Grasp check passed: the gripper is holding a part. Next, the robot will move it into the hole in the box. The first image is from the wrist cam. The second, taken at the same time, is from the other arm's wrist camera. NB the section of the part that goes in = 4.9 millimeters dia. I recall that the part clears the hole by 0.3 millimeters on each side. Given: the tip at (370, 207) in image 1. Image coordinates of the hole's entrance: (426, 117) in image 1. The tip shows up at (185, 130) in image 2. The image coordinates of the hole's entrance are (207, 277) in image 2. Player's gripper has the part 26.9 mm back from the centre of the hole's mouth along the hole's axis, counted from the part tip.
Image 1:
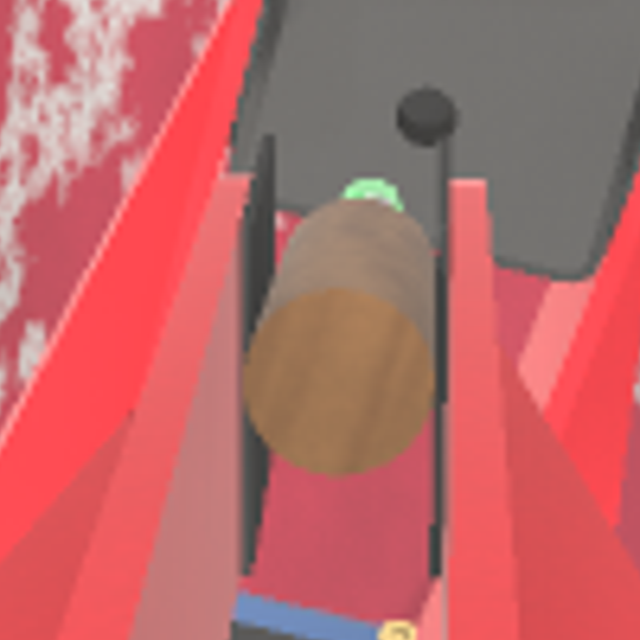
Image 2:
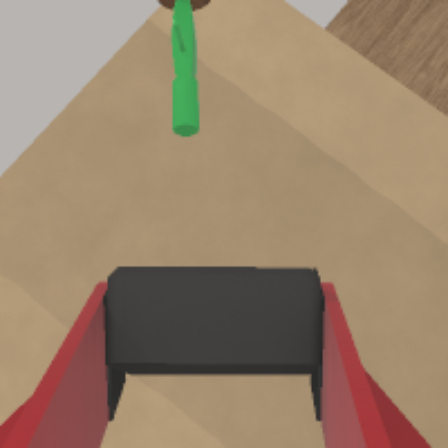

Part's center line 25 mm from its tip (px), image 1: (360, 264)
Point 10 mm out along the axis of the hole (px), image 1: (425, 149)
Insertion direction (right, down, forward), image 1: [-0.02, -0.28, 0.96]
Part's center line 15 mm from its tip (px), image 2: (184, 58)
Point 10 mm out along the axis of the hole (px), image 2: (207, 222)
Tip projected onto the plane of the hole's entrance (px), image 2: (183, 276)
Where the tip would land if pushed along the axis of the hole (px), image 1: (380, 115)
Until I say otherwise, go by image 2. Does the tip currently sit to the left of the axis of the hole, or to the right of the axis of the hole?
Left
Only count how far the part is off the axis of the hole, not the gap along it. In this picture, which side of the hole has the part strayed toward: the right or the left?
It has strayed toward the left.
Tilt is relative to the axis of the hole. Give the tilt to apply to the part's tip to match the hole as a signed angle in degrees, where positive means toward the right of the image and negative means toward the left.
-2°
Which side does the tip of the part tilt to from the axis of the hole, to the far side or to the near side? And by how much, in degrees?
9 degrees to the near side
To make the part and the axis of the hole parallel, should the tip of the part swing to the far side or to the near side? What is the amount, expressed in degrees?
9 degrees to the far side
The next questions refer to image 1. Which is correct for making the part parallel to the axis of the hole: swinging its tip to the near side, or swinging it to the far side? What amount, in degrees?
9 degrees to the near side
